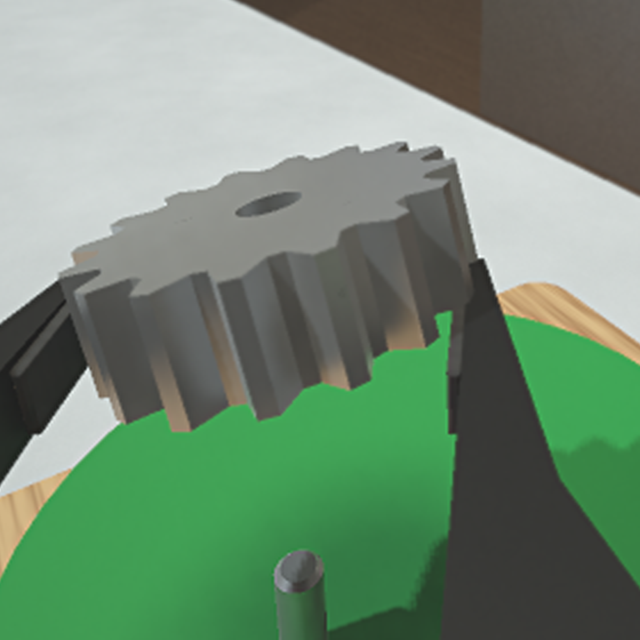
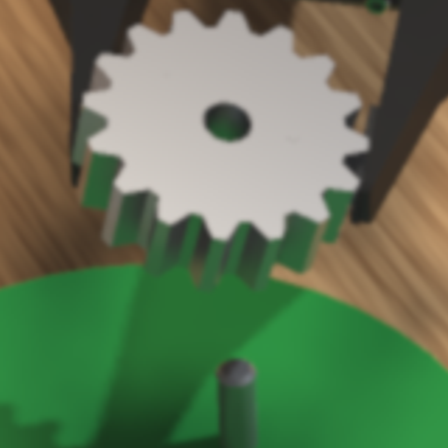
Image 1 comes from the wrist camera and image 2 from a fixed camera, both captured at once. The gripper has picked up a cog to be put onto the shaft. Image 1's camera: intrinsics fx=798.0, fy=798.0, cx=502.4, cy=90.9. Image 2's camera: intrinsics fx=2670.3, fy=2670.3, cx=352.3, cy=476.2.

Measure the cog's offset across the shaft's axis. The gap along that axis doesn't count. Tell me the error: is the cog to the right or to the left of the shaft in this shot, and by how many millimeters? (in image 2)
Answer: To the left, 3 millimeters

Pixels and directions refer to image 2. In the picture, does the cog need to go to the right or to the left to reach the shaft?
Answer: It needs to go to the right.

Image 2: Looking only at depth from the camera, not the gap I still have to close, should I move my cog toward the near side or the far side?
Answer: Toward the near side.

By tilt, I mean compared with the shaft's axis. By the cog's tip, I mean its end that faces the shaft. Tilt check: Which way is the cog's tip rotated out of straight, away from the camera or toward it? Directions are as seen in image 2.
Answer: The tip is rotated 12° away from the camera.

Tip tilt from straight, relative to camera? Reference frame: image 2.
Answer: 12° away from the camera.

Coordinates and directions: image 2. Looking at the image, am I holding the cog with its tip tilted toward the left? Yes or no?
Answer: Yes

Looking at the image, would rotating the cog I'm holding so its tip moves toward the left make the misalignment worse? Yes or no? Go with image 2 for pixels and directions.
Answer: Yes
